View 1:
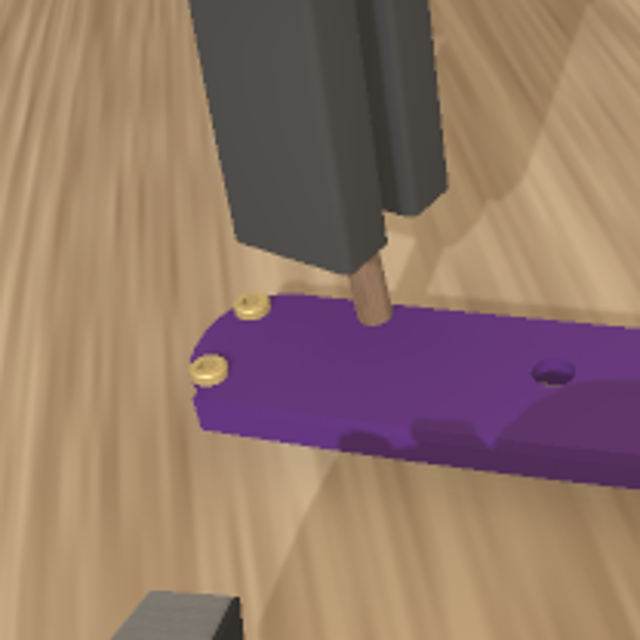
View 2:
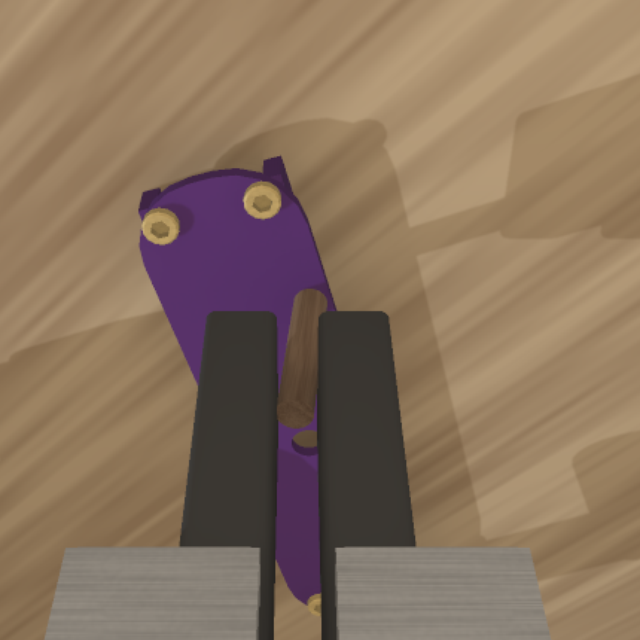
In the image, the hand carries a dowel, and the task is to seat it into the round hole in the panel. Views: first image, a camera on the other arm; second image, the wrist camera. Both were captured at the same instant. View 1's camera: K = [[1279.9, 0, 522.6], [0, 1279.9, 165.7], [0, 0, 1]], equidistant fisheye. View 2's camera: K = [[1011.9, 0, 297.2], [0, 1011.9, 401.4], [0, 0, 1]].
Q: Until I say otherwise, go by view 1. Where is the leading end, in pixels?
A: [375, 313]
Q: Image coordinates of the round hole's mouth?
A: [553, 372]
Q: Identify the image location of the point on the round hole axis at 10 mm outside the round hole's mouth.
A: [550, 318]
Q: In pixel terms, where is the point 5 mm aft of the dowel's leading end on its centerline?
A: [369, 290]
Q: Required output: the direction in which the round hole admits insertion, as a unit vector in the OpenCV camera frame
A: [0.06, 0.86, 0.51]
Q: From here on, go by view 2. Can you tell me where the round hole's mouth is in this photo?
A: [308, 443]
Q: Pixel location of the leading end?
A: [310, 302]
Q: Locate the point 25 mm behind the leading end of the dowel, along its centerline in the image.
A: [297, 398]
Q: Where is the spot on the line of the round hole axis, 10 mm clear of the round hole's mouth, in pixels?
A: [309, 480]
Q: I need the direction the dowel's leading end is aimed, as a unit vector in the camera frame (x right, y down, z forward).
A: [0.09, -0.64, 0.76]
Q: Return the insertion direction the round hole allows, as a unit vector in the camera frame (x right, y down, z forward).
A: [0.00, -0.64, 0.77]
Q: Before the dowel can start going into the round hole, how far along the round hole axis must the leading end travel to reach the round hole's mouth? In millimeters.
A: 0.4 mm
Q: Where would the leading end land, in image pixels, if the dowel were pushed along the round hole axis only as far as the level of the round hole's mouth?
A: [310, 301]
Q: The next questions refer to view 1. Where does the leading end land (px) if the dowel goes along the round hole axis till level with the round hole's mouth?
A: [375, 315]
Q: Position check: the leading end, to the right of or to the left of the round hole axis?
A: Left
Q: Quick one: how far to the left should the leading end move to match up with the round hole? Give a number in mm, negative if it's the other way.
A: -26.1
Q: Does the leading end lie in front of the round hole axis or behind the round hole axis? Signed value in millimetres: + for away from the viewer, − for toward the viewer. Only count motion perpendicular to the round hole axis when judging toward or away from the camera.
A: 18.9
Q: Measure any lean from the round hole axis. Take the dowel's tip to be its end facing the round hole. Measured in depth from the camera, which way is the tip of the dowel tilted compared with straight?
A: Away from the camera
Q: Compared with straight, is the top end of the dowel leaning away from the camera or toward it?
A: Toward
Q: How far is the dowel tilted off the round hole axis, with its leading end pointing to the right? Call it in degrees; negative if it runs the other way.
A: 3
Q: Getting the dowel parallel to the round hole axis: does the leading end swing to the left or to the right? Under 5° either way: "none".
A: none
